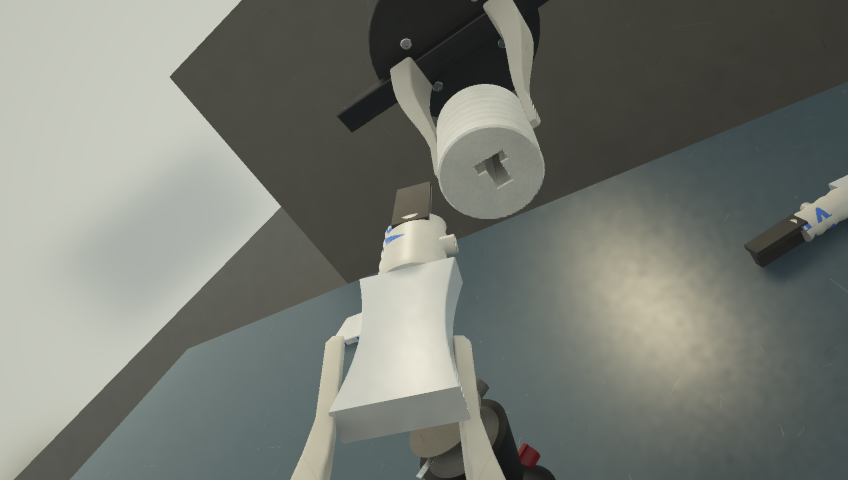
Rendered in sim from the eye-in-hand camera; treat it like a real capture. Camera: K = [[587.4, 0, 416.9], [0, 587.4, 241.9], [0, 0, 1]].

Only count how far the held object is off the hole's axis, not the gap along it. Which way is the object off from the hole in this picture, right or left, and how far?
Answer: Left, 23.2 mm
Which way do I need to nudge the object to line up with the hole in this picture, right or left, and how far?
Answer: Right, 23.2 mm
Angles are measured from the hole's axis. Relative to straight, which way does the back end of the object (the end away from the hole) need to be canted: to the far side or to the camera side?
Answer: Far side
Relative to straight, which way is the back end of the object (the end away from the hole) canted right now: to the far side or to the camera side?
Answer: Camera side
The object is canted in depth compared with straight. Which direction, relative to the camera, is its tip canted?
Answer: Away from the camera
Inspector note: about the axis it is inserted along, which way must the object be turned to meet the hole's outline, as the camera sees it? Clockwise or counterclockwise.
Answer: counterclockwise
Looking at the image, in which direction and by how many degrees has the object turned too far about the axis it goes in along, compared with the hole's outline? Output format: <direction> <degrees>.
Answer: clockwise 18
